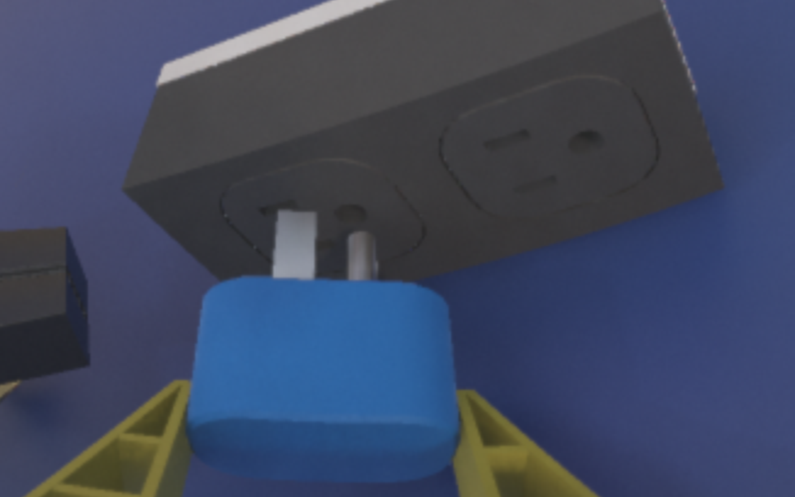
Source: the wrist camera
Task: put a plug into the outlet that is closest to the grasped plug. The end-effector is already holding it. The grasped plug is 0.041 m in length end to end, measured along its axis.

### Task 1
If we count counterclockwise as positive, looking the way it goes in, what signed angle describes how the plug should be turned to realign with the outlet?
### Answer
31°
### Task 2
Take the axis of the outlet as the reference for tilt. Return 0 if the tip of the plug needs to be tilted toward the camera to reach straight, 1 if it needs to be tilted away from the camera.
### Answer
0
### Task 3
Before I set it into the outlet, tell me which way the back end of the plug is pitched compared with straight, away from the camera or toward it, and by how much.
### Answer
Toward the camera by 3°
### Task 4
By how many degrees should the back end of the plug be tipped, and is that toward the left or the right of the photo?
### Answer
4°, toward the left.
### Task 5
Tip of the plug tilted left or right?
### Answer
Left
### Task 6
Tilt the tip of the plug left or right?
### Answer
Right
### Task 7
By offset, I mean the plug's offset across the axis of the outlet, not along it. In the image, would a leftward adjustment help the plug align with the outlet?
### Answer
Yes
